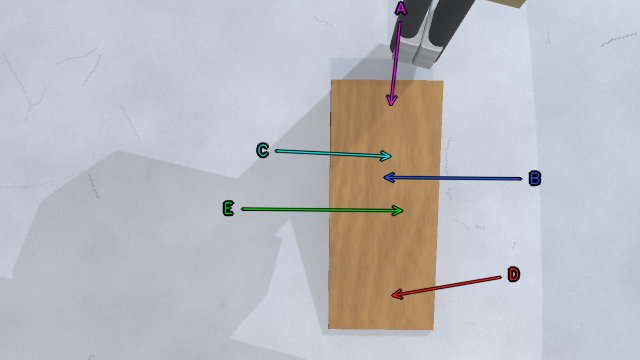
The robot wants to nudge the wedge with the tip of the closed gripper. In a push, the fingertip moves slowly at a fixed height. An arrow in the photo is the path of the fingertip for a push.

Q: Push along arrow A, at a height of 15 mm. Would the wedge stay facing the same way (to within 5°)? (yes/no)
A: yes
